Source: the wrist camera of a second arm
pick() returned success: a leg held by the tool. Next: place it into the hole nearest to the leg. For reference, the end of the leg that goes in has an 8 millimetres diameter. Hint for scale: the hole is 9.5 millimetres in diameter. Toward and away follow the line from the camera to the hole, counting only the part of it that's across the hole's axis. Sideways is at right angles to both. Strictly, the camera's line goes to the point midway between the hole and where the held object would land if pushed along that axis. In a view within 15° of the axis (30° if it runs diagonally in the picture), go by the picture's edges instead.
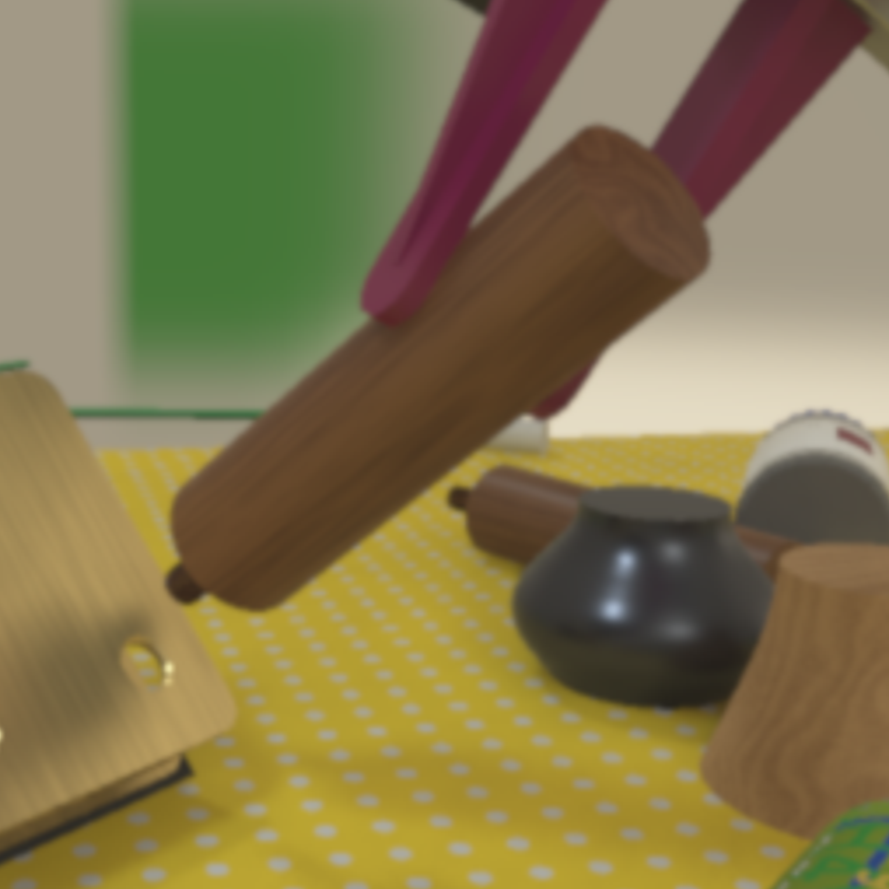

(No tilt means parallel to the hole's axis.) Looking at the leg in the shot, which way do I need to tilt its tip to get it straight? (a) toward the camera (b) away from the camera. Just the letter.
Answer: a

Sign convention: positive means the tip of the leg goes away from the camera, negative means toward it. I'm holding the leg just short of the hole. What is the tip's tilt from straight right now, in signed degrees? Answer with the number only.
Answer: 5

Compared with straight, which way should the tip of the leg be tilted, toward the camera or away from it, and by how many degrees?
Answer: Toward the camera, 5°

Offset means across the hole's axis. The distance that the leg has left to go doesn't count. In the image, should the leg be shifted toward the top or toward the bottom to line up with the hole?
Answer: Toward the bottom

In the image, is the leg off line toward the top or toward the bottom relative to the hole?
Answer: Toward the top

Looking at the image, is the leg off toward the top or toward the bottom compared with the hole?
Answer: It's off toward the top of the image.

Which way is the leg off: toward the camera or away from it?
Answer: Away from the camera, 13 mm.

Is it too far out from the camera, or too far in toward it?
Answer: Too far out from the camera, 13 mm.
